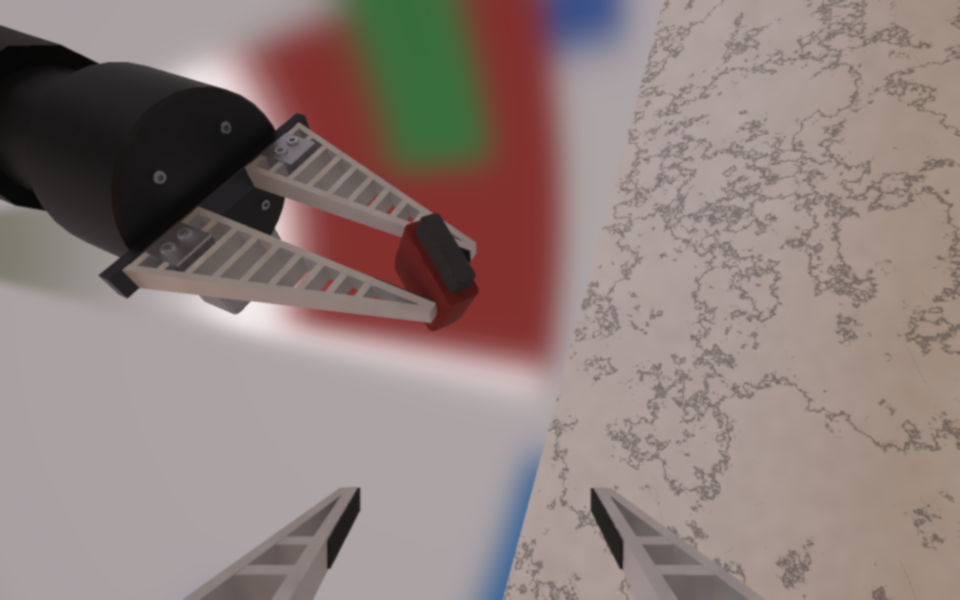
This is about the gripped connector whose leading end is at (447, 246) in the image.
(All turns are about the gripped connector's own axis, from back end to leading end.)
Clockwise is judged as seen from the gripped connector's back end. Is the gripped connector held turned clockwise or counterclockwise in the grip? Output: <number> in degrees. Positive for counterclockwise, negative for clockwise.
31
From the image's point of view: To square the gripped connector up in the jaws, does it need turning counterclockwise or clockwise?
counterclockwise
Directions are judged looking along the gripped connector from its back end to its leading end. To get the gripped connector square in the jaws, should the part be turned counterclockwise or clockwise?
clockwise
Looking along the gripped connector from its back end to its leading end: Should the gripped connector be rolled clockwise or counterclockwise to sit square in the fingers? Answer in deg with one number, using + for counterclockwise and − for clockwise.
-31
